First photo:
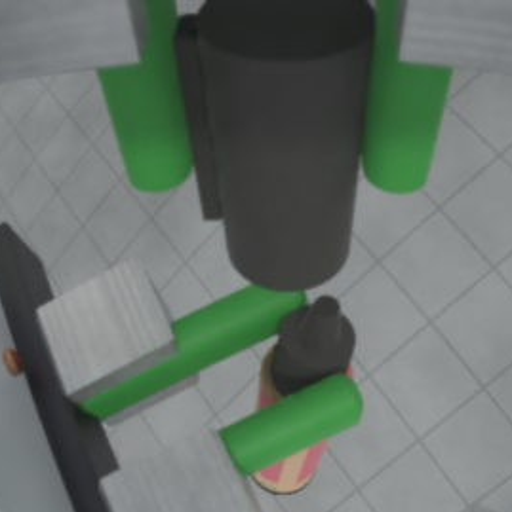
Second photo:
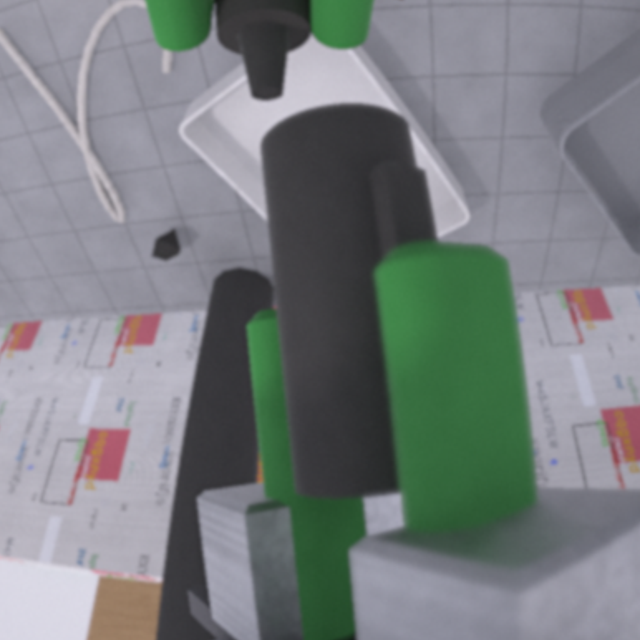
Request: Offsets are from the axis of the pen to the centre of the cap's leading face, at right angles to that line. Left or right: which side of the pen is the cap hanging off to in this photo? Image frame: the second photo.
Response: right
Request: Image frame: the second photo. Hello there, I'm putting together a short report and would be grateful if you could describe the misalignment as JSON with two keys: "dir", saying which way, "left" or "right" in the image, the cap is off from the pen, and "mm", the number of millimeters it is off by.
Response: {"dir": "right", "mm": 8.1}
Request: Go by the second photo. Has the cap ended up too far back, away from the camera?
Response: No
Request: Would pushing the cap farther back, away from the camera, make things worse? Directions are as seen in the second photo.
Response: No
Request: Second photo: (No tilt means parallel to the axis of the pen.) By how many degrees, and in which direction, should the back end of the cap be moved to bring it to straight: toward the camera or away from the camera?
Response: 5.5°, away from the camera
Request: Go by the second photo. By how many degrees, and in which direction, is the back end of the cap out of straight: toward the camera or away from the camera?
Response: 5.5°, toward the camera
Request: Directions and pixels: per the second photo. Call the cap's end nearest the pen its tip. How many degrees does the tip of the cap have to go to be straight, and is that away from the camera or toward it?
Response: 5.5°, toward the camera
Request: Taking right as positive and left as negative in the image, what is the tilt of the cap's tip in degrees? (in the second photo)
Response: -3.1°
